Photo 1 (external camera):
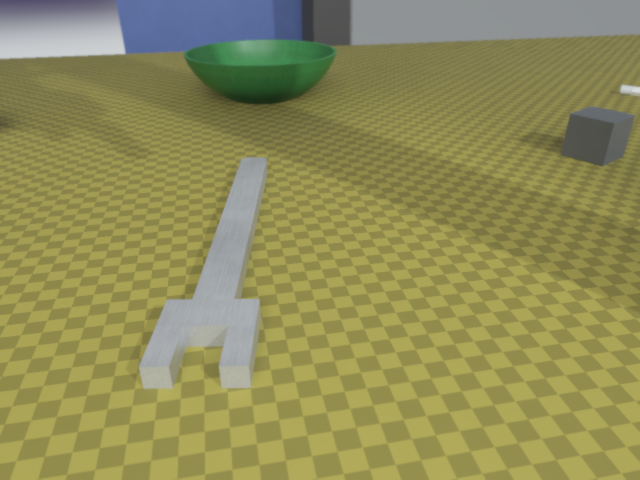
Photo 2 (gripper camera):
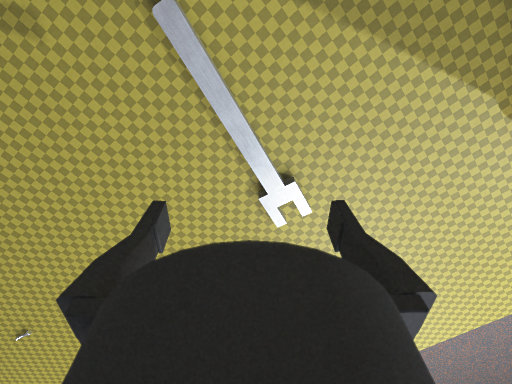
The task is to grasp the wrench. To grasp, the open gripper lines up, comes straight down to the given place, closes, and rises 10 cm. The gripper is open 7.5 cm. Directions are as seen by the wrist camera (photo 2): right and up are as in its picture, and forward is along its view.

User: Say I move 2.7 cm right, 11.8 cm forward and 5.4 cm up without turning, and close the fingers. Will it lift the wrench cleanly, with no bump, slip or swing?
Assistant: No

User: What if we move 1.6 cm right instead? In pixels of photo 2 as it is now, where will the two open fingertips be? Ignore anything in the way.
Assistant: [202, 215] and [361, 214]

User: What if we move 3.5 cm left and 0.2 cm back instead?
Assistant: [91, 214] and [255, 214]
